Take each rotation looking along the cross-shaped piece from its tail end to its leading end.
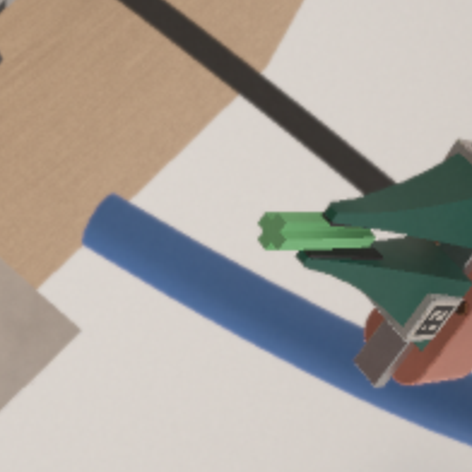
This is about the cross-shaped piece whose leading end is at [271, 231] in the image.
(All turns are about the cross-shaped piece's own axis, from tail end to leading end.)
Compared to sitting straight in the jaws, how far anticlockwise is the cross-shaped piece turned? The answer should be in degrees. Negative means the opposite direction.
6

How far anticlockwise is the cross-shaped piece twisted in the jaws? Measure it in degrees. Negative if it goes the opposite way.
6
